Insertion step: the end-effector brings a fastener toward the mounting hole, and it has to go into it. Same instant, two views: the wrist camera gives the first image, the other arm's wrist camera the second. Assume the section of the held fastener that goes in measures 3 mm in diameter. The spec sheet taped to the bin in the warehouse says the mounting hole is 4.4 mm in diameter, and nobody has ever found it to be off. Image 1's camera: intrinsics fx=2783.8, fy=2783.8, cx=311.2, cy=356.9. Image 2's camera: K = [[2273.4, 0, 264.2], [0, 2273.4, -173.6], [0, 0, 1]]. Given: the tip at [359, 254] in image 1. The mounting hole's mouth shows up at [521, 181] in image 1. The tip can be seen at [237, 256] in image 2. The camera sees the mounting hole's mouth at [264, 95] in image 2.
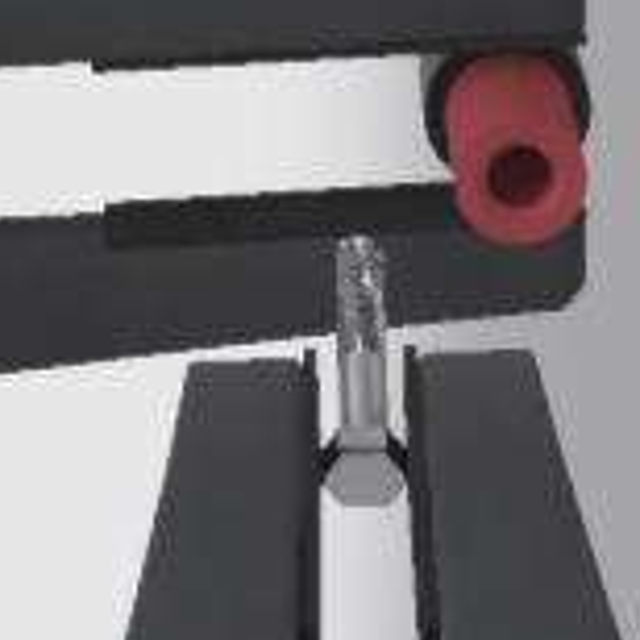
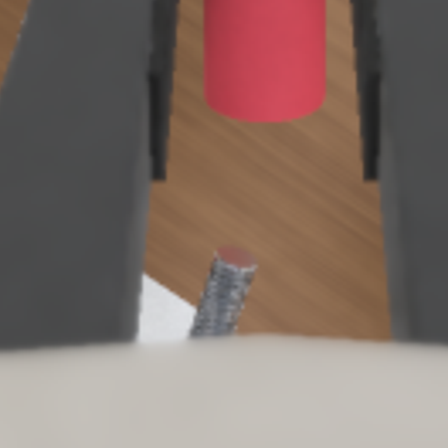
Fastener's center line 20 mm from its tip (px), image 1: [364, 476]
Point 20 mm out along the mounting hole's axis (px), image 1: [544, 301]
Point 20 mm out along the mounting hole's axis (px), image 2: [264, 343]
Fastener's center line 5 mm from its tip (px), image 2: [215, 319]
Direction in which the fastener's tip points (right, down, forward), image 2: [0.30, -0.91, -0.30]
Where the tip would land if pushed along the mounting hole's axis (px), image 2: [236, 163]
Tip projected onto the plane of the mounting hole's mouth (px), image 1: [358, 214]
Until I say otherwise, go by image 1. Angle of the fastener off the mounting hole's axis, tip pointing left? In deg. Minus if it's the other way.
-2
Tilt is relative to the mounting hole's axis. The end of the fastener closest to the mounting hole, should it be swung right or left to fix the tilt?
It should be swung left.
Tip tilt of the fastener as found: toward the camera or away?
As found, the tip is tilted 17° toward the camera.
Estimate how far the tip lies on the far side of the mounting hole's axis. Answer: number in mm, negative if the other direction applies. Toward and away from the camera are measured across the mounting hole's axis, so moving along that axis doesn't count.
1
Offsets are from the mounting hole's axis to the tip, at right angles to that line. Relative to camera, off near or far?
Far
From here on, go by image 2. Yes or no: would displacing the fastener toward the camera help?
No
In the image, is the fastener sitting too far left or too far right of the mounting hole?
Left
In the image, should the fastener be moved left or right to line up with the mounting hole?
Right
